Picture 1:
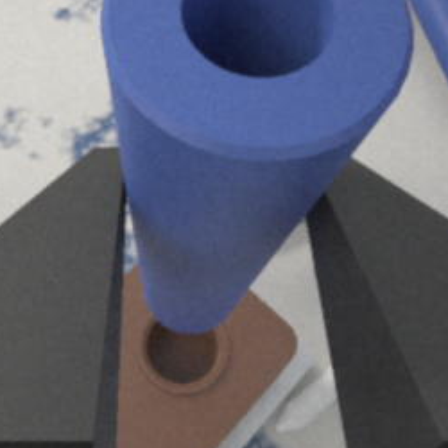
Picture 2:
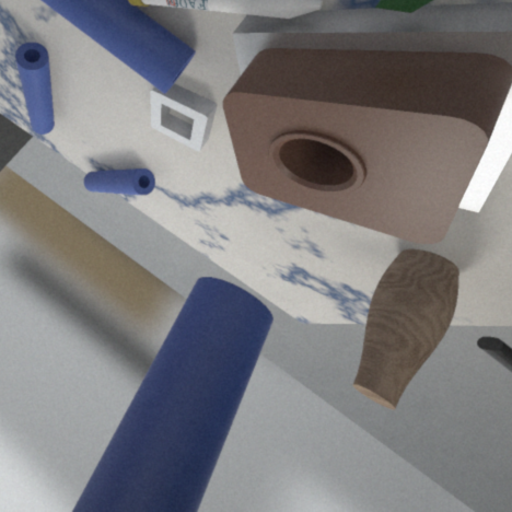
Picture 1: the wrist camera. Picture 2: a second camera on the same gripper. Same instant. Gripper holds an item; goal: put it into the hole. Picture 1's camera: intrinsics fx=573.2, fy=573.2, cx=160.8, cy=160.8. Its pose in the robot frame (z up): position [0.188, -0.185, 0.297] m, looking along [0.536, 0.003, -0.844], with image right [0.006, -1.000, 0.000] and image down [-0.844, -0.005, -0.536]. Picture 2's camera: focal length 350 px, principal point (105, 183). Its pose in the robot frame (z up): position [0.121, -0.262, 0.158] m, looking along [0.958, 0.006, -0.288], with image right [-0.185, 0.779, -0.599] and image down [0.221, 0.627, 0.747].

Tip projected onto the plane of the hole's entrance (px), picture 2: (311, 165)

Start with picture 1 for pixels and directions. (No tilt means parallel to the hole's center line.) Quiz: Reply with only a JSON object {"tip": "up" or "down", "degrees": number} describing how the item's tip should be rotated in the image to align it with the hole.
{"tip": "down", "degrees": 10}

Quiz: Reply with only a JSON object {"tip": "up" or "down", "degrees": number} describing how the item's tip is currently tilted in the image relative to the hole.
{"tip": "up", "degrees": 10}
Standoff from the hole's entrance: 71.8 mm
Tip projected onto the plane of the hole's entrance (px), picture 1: (182, 344)
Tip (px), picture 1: (190, 284)
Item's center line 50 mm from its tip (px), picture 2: (171, 431)
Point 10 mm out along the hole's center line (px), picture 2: (302, 182)
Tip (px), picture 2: (232, 301)
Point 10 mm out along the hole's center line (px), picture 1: (183, 338)
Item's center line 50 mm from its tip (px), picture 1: (199, 244)
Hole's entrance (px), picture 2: (312, 166)
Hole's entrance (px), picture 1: (182, 344)

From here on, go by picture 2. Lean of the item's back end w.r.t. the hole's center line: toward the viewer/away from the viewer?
Toward

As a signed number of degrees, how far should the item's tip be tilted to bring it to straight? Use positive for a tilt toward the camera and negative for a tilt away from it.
+9°
